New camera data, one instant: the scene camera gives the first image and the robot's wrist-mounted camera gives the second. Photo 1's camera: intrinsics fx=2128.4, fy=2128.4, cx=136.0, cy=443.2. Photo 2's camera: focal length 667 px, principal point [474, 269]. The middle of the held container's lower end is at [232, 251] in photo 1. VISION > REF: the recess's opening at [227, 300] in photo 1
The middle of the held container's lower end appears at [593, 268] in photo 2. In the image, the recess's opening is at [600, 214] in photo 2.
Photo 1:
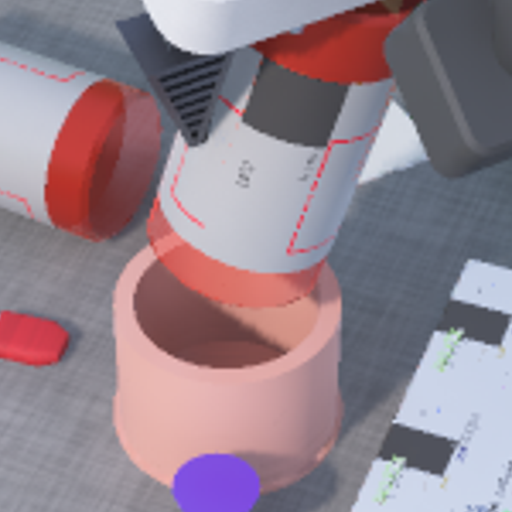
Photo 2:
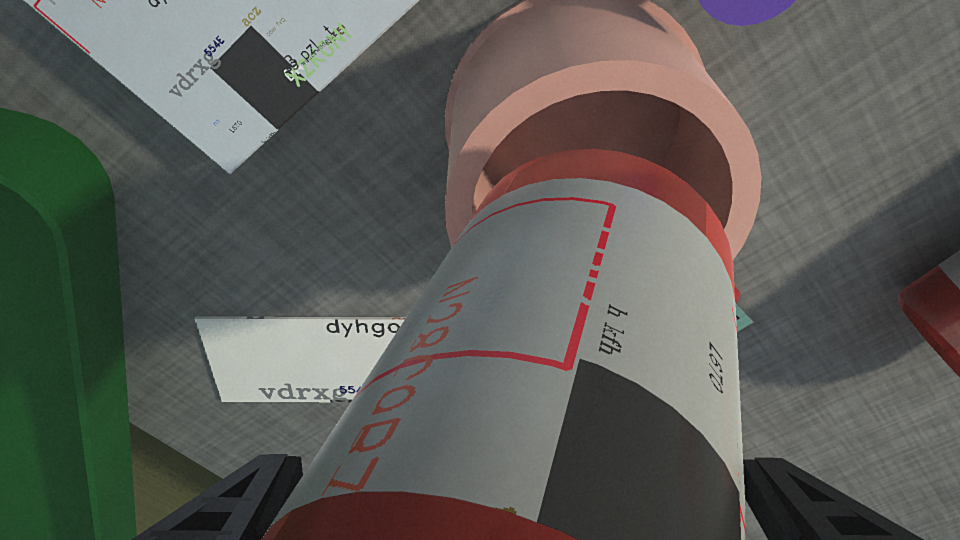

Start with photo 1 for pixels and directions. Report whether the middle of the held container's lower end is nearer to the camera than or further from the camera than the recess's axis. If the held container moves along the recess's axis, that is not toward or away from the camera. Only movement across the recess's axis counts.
further
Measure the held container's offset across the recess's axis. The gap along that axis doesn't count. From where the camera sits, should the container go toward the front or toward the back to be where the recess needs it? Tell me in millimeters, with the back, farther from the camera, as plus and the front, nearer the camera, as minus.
-4.2 mm
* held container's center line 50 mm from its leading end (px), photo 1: [283, 115]
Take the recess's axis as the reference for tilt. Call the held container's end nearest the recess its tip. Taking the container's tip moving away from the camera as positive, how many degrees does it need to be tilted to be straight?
4.6°
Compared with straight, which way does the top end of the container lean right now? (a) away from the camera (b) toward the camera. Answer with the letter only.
a
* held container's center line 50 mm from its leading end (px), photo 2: [541, 452]
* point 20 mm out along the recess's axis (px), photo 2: [615, 269]
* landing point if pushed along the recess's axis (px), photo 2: [583, 226]
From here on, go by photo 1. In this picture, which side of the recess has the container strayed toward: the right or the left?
It has strayed toward the right.
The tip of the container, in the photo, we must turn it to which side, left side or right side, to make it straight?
right
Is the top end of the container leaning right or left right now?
Right
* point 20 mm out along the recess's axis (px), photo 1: [227, 251]
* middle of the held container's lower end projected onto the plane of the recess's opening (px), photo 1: [232, 290]
